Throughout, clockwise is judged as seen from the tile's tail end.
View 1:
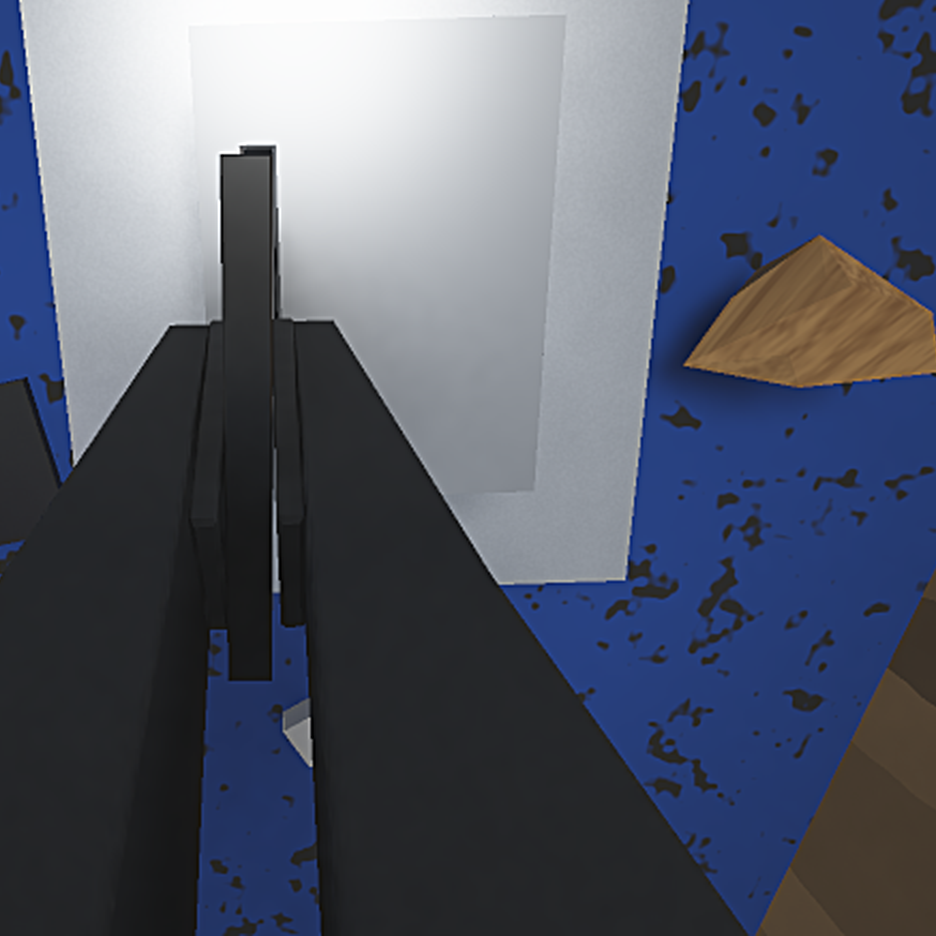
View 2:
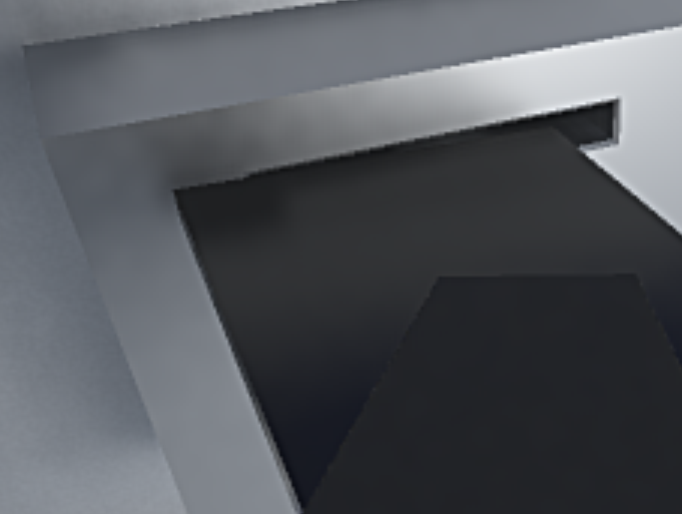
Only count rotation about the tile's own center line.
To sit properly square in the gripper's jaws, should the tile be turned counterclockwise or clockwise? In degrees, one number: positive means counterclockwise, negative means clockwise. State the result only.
2
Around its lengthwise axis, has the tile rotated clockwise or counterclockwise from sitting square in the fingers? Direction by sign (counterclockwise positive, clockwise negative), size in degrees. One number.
-2
